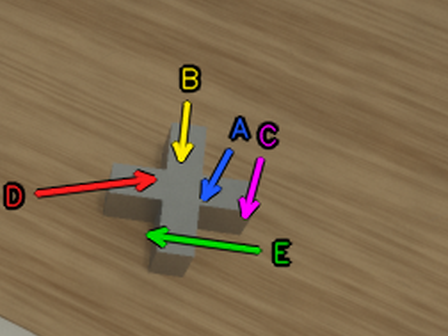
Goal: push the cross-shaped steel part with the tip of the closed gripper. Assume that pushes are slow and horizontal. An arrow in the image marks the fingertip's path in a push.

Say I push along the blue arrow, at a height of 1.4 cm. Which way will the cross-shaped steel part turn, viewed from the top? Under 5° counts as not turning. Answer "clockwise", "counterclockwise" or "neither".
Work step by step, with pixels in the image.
The push goes from (229, 151) to (204, 197).
In the image, it goes mostly down.
The center of mass is at (177, 199). Projected to the push's height, it's at (180, 193).
The push's line passes right of the center of mass.
Pushing down, right of the center of mass, turns it clockwise.
Answer: clockwise
